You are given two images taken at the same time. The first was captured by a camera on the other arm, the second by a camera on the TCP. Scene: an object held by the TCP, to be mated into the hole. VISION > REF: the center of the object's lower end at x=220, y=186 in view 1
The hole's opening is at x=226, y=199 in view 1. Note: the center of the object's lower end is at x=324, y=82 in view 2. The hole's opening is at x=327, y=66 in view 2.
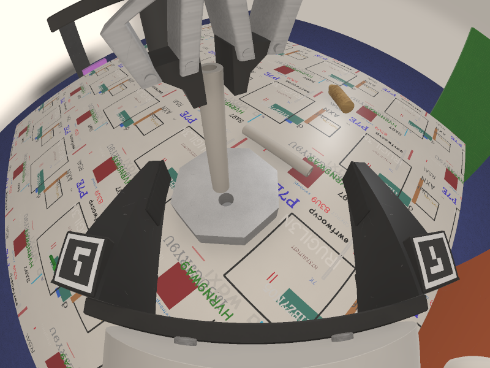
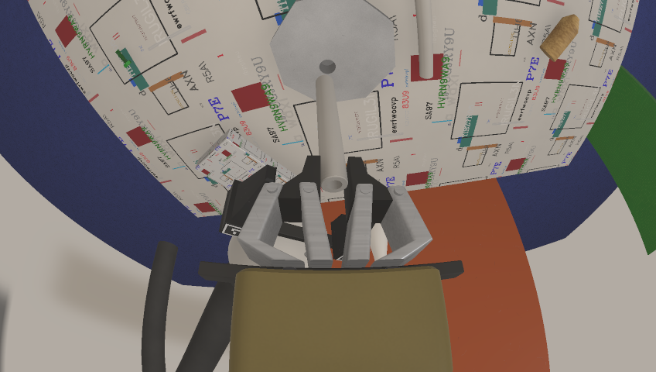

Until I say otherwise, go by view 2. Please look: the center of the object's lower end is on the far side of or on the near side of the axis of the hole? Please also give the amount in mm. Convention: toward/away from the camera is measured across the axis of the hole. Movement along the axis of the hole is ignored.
Far side, 1.1 mm
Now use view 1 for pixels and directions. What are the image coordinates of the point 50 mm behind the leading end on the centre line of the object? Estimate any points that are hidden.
x=215, y=137
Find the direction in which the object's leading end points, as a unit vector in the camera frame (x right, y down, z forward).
[-0.02, 0.58, 0.82]
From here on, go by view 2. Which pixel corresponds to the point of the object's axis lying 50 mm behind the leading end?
x=328, y=124
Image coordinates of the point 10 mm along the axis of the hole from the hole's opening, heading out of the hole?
x=327, y=72
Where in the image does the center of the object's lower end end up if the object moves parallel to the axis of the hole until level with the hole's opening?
x=324, y=68
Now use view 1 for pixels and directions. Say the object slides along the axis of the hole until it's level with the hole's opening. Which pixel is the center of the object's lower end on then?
x=223, y=202
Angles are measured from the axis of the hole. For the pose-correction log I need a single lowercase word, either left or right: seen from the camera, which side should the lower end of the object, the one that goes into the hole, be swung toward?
right
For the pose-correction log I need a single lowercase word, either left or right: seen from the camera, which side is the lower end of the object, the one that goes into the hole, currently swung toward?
left
